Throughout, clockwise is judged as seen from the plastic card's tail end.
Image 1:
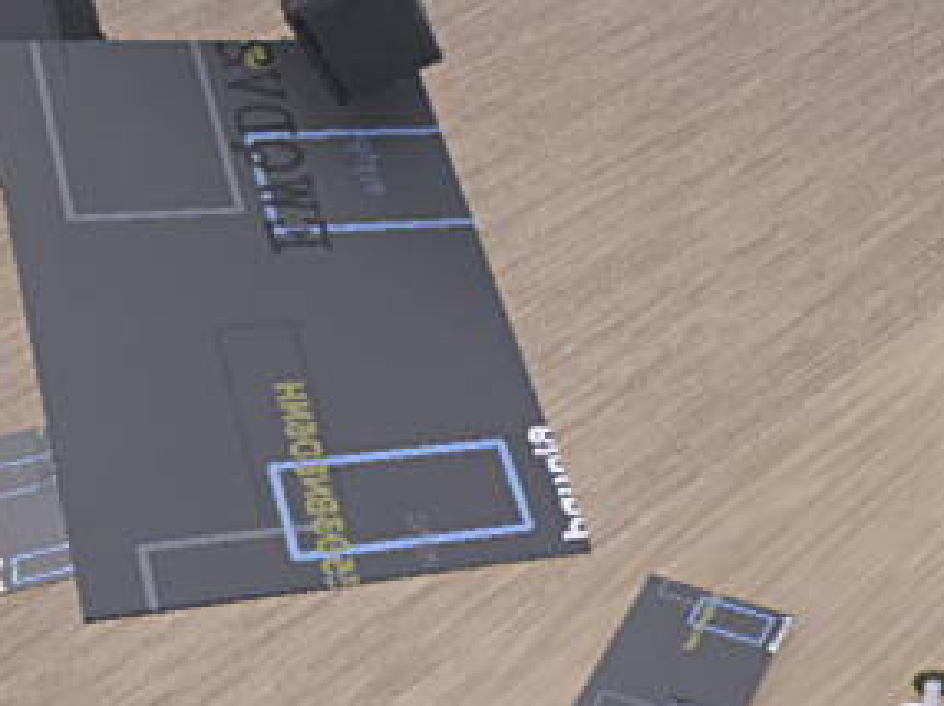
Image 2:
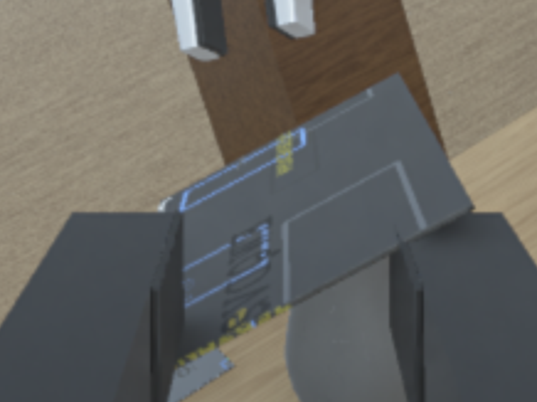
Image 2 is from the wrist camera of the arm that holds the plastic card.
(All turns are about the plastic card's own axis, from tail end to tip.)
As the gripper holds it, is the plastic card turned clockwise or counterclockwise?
counterclockwise

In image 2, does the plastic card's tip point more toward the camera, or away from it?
away
